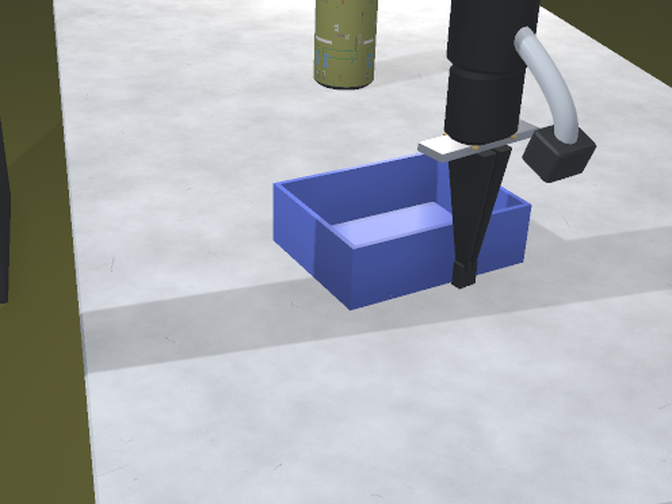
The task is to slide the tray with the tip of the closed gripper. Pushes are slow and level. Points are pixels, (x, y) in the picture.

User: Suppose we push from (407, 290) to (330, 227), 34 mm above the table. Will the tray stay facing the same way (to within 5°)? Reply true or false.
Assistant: false

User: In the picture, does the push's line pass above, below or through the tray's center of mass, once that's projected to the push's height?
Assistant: Below it

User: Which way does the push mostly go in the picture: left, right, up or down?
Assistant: left
